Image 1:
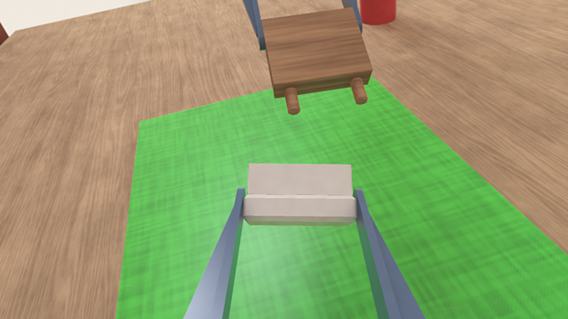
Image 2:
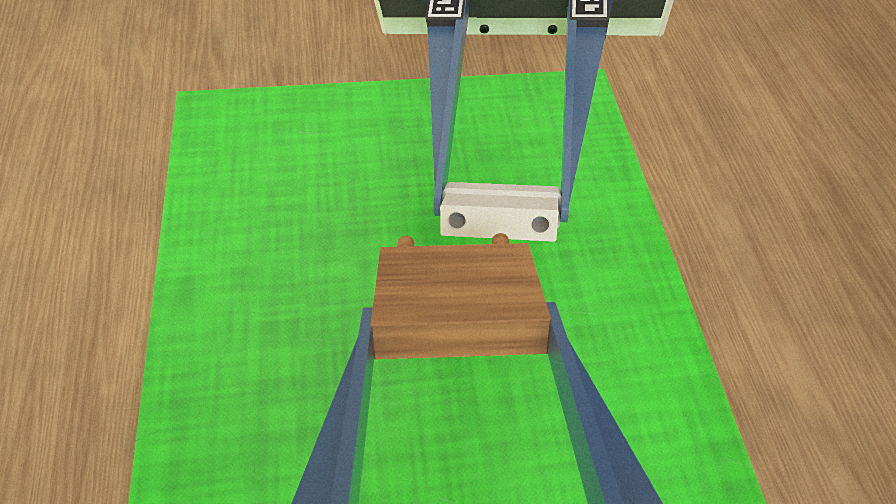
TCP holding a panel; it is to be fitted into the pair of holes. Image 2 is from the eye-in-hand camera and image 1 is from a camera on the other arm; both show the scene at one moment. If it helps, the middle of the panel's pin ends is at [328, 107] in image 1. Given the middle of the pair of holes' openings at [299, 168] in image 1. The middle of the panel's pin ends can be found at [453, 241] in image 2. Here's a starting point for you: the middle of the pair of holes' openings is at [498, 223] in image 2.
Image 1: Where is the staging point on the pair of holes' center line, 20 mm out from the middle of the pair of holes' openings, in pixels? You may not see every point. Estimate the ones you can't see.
[299, 125]

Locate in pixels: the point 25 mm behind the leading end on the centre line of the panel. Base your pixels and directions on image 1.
[317, 62]

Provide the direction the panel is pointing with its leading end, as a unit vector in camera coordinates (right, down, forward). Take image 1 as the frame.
[0.17, 0.90, -0.40]

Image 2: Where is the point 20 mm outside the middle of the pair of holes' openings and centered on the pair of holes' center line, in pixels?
[493, 245]

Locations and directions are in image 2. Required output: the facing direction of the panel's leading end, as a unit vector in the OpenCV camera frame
[-0.03, -0.51, 0.86]

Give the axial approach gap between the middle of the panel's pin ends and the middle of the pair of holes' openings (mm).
27

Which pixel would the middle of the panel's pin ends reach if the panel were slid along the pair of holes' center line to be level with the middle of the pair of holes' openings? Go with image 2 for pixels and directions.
[463, 211]

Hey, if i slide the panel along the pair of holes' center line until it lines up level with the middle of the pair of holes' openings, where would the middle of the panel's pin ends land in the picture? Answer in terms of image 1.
[330, 165]

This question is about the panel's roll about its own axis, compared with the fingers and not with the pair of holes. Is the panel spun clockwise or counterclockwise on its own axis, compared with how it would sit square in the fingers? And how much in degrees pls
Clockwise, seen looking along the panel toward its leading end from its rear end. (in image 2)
0°

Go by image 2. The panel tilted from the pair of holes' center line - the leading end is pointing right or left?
left

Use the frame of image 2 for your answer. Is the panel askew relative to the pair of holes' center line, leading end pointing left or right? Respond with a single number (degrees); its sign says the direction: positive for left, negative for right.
+11

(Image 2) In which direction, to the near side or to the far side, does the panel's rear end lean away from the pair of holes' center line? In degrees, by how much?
3° to the far side

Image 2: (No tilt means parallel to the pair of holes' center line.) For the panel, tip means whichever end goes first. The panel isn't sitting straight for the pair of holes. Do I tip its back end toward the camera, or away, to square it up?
Toward

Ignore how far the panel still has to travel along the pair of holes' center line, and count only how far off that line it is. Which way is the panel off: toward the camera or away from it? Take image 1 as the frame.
Toward the camera, 3 mm.
